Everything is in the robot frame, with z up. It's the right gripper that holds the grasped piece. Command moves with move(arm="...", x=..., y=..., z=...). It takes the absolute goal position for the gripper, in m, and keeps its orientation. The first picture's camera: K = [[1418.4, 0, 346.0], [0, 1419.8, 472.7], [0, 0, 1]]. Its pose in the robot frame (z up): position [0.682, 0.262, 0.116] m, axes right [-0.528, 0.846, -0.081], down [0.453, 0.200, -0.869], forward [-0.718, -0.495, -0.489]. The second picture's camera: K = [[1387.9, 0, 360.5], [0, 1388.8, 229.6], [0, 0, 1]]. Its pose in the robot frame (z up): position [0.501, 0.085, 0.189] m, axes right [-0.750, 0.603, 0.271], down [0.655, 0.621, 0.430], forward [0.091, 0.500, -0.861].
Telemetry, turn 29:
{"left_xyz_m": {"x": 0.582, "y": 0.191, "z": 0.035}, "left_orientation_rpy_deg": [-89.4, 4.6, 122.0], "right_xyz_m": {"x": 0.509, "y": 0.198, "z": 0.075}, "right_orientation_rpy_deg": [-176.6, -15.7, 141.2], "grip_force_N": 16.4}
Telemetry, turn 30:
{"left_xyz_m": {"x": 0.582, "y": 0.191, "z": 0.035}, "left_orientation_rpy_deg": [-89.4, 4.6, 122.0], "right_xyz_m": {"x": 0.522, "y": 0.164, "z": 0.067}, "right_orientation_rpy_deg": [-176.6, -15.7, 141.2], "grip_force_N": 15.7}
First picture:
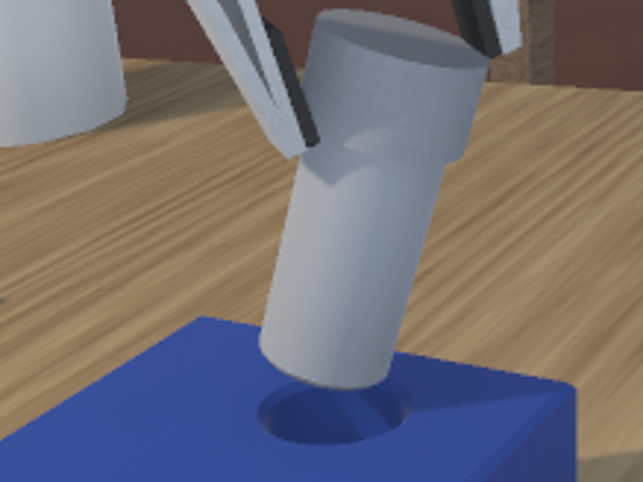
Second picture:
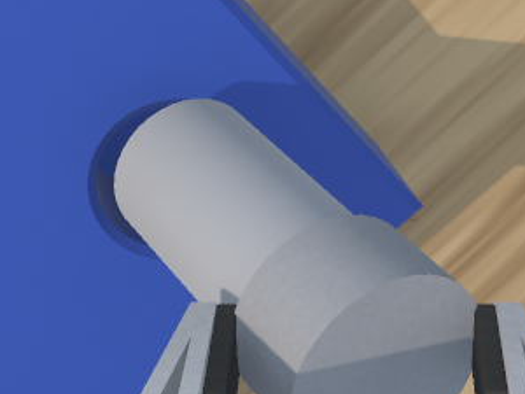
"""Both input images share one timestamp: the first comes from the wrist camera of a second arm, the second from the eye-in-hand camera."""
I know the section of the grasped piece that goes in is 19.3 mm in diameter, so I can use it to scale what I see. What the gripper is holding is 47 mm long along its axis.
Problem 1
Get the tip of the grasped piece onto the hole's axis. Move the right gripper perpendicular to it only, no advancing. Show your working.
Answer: Now at {"x": 0.522, "y": 0.164, "z": 0.067}
Move by {"x": 0.003, "y": 0.004, "z": 0.000}
x: 0.522 + 0.003 = 0.525
y: 0.164 + 0.004 = 0.168
z: 0.067 + 0.000 = 0.067
So: move(arm="right", x=0.525, y=0.168, z=0.067)
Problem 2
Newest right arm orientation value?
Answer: [-176.6, -15.7, 141.2]
